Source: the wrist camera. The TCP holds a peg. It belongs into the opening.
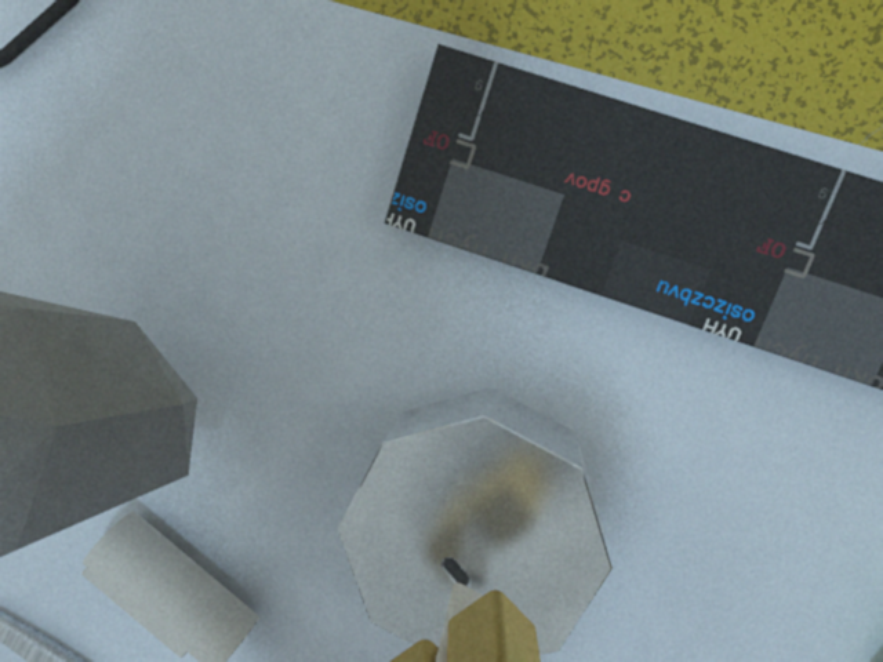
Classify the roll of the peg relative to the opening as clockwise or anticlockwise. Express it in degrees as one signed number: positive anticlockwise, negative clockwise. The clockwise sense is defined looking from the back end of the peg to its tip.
24
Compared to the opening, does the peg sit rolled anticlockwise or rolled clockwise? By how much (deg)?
Anticlockwise, 24°
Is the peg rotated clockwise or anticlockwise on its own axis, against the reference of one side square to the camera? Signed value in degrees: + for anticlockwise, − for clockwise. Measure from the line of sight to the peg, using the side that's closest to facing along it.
-16
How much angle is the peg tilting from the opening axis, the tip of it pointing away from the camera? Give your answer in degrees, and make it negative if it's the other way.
0
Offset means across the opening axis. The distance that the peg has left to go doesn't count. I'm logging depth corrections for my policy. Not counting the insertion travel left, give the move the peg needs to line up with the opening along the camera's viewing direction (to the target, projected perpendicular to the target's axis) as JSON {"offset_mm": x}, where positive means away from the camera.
{"offset_mm": -2.3}
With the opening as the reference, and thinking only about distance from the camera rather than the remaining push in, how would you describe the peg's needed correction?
Closer to the camera
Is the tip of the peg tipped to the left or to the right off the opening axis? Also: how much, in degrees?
0°
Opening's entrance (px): [456, 572]
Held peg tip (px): [467, 593]
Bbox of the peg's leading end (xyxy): [452, 583, 483, 603]
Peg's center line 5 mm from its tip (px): [465, 605]
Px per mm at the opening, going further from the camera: 3.9
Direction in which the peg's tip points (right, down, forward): [0.14, -0.16, 0.98]
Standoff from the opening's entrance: 0.0035 m
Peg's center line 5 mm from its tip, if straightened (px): [465, 605]
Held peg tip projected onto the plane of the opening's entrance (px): [469, 585]
